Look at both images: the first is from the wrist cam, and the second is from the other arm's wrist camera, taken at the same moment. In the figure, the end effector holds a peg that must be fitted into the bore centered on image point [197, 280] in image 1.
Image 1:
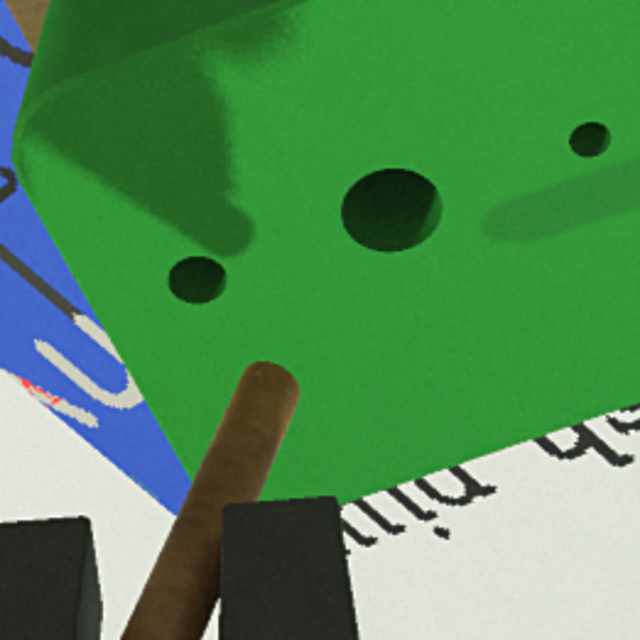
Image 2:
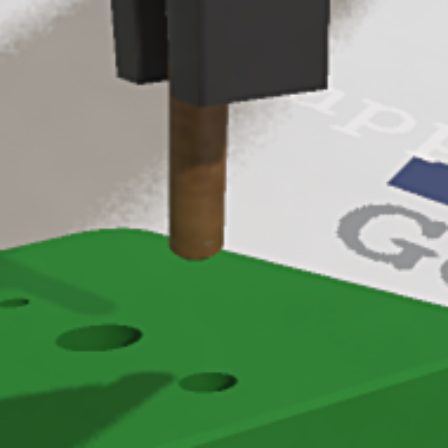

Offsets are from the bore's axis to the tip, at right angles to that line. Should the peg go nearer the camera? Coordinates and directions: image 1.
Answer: Yes
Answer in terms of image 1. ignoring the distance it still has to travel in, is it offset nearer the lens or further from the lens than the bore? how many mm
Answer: further from the lens, 1 mm
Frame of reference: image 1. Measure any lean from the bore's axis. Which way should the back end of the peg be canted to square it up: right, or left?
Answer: It should be canted right.
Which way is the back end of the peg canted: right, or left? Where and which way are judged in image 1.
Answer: It's canted left.
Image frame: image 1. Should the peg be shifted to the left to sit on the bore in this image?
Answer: Yes
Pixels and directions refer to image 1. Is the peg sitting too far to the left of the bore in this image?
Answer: No
